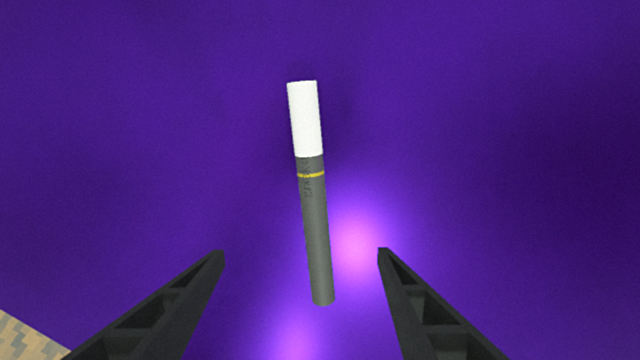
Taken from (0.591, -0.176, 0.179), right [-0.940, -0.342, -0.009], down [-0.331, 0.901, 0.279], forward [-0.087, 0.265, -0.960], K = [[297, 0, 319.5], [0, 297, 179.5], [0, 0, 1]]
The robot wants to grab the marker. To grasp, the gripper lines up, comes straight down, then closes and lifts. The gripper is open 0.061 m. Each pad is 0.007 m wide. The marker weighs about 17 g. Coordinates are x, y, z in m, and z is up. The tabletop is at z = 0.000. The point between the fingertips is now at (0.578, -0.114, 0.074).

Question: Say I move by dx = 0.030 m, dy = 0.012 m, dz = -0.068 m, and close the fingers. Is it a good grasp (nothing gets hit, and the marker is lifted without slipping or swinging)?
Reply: No

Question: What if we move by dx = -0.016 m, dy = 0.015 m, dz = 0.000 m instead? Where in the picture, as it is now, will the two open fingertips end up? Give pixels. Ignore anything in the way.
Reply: (251, 299) and (397, 297)

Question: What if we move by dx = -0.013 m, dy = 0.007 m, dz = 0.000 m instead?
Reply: (250, 281) and (399, 279)

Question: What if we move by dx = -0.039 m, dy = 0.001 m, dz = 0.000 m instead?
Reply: (316, 287) and (464, 285)

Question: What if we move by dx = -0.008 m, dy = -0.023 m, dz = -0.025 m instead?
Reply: (270, 191) and (402, 189)
